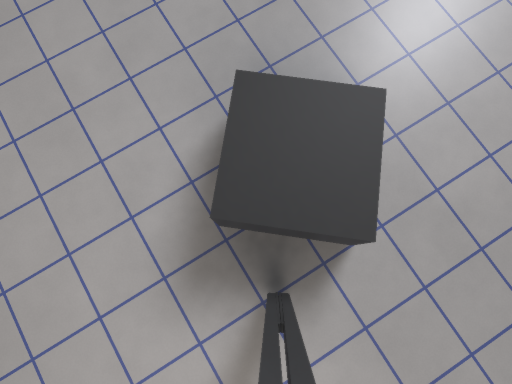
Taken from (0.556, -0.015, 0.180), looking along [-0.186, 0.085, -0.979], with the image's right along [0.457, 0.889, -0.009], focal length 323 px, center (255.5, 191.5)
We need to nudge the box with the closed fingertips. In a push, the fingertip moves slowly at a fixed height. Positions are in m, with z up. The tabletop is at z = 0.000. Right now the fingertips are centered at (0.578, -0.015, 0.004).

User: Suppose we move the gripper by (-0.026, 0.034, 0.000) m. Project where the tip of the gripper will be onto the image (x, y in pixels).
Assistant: (311, 222)

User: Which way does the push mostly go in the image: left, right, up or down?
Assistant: up

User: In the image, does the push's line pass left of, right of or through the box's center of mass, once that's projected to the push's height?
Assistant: Right of it

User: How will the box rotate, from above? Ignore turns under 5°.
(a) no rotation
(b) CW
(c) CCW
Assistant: c

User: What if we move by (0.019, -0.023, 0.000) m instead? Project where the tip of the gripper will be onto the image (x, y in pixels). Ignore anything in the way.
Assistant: (254, 352)
